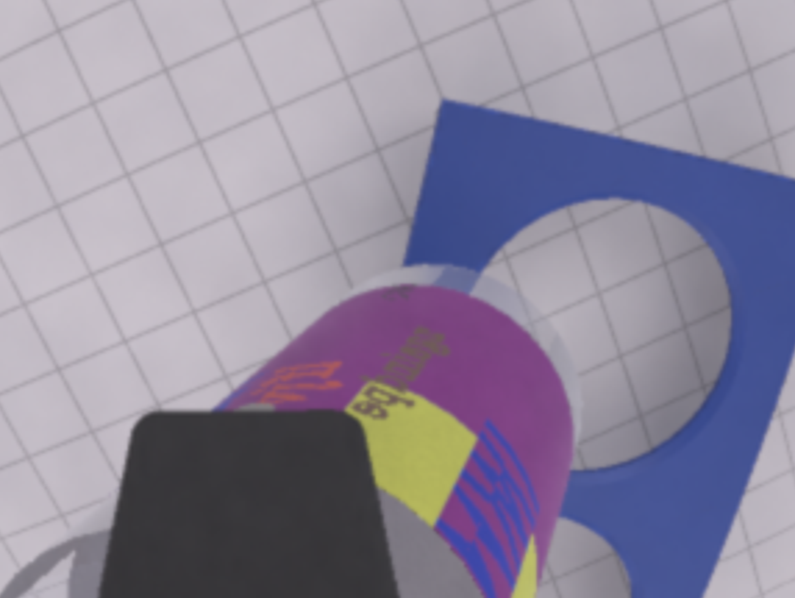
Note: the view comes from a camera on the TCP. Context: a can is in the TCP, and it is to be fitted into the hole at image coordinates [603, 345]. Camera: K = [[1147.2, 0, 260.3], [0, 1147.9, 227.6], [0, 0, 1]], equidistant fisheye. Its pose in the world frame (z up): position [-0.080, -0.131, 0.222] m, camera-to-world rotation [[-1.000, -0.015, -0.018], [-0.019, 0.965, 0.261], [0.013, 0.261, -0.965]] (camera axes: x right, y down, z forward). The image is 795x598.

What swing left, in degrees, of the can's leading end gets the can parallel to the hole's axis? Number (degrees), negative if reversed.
+21
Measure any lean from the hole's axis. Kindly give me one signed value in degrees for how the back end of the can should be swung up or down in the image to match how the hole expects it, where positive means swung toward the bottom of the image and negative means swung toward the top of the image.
+3°
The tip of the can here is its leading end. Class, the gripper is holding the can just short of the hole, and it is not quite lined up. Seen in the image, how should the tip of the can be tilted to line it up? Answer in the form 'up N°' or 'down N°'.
up 3°
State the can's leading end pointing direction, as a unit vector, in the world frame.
[-0.36, 0.05, -0.93]
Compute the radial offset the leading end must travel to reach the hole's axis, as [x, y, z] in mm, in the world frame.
[-37.1, 0.9, 0.0]
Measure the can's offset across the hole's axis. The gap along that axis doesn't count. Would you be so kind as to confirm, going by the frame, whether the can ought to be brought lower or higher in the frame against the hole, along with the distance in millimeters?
Lower, 1.6 mm
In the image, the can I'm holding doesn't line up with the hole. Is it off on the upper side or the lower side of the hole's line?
upper
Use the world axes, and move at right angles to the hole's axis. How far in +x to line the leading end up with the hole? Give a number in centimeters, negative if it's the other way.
-3.71
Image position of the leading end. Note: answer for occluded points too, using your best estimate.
(439, 402)
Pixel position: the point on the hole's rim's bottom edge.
(588, 476)
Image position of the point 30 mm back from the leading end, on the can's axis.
(396, 471)
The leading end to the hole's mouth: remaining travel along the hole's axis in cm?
2.85 cm
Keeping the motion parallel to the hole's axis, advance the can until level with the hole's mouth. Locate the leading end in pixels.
(415, 341)
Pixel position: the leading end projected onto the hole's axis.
(650, 404)
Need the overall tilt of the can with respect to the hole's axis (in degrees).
21°
